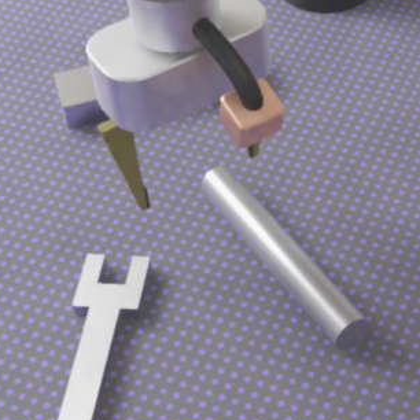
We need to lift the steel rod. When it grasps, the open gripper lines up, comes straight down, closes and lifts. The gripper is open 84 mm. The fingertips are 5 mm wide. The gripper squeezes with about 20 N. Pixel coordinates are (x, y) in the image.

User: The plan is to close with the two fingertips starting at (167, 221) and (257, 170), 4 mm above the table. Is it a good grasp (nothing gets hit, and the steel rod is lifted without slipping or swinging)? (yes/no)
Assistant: no
